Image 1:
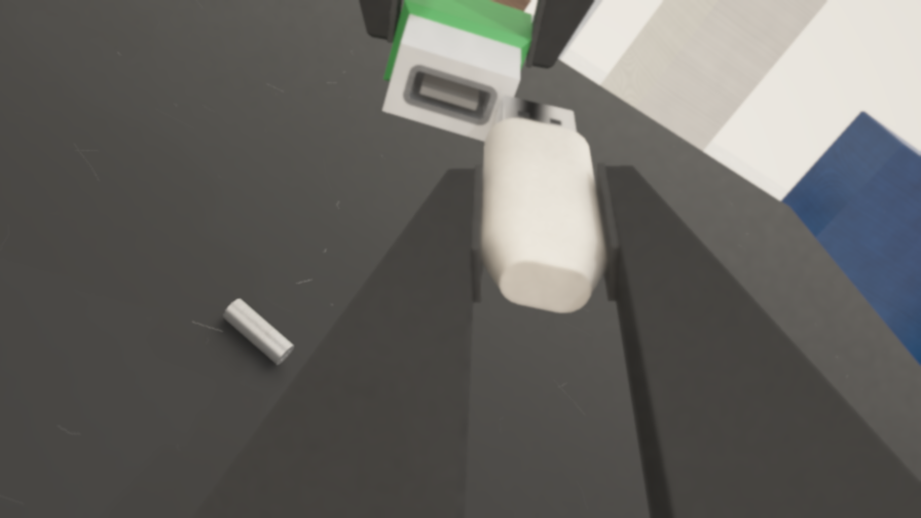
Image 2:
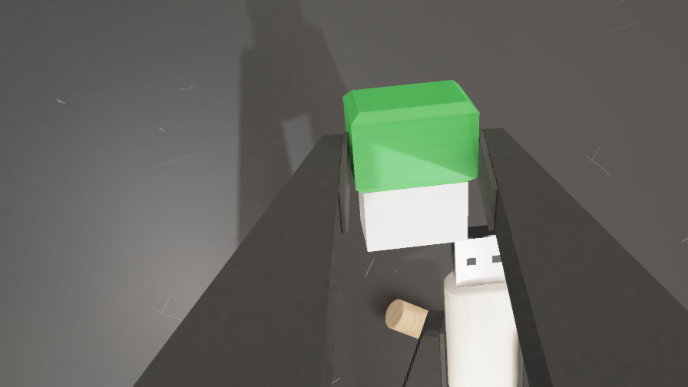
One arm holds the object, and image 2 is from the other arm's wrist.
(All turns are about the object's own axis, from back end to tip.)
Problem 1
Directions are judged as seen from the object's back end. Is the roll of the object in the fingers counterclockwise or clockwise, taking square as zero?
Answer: clockwise
